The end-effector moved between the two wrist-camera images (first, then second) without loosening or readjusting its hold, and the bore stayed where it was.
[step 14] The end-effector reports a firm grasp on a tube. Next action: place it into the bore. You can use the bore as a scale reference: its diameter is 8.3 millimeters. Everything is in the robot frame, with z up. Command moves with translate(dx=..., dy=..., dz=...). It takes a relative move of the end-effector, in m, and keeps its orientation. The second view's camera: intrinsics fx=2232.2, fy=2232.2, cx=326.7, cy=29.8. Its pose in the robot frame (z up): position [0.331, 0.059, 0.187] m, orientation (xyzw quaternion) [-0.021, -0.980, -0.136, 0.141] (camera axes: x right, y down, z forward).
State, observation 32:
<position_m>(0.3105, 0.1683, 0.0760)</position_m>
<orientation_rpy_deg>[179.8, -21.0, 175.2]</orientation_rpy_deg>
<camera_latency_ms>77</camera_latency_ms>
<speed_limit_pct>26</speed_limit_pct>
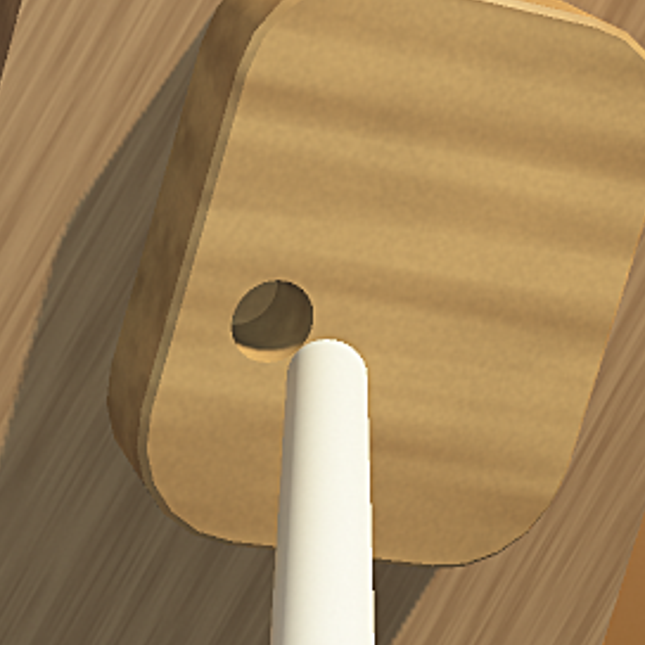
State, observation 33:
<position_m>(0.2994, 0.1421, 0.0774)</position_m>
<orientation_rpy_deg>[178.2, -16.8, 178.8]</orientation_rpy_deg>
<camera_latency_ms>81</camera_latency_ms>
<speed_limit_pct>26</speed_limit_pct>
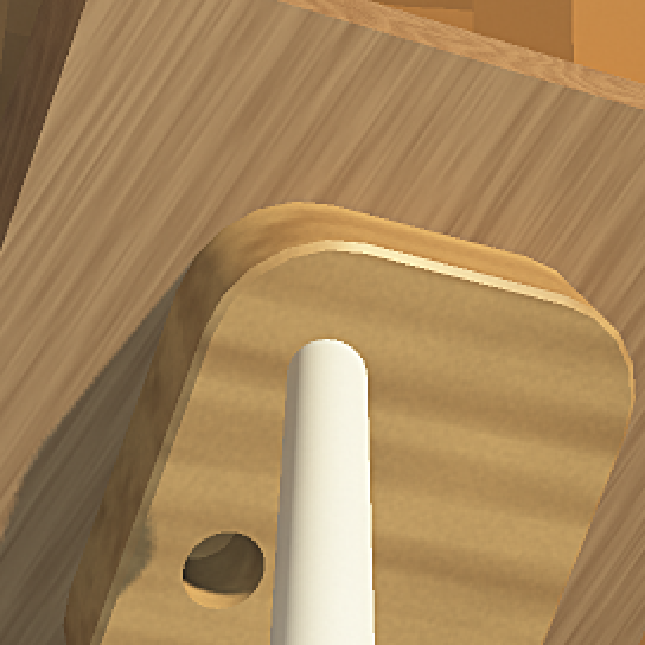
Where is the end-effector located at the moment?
(0.2994, 0.1421, 0.0774)
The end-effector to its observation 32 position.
translate(dx=0.0111, dy=0.0262, dz=-0.0014)
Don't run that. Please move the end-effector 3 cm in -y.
translate(dx=0.0000, dy=-0.0300, dz=0.0000)
